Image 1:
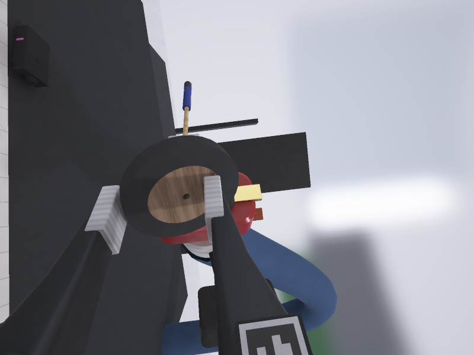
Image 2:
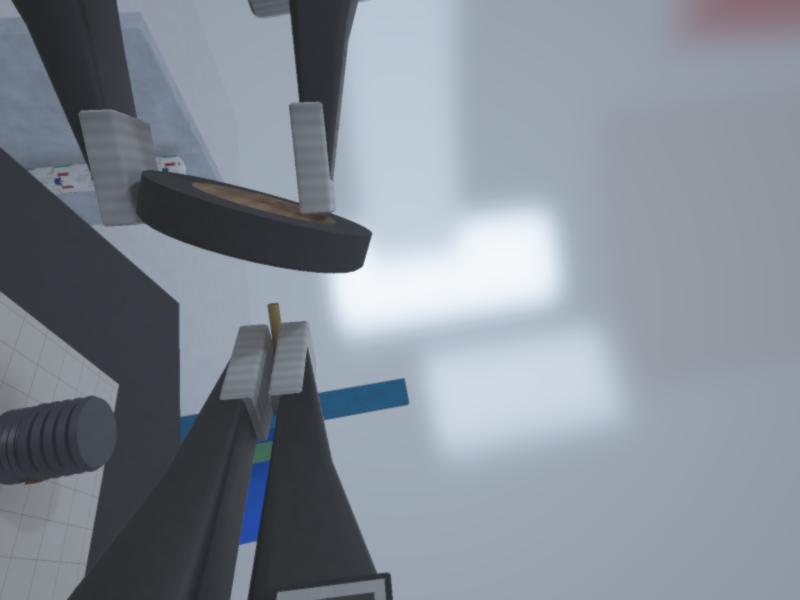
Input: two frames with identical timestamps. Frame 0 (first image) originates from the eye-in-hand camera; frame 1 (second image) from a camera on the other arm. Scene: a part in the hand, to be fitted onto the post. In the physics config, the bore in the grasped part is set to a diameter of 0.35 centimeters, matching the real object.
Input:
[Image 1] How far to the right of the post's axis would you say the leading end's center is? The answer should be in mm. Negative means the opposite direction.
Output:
-1.1

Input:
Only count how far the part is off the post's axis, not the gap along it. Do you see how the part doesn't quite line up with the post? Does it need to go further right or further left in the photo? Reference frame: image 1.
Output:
It needs to go further right.
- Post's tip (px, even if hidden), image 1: (183, 161)
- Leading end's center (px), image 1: (180, 184)
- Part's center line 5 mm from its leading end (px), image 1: (183, 190)
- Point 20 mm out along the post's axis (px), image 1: (182, 187)
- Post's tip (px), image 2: (273, 304)
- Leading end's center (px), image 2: (259, 239)
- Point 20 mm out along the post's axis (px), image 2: (262, 229)
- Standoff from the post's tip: 17.6 mm
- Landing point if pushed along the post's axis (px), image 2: (268, 304)
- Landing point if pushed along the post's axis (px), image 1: (181, 162)
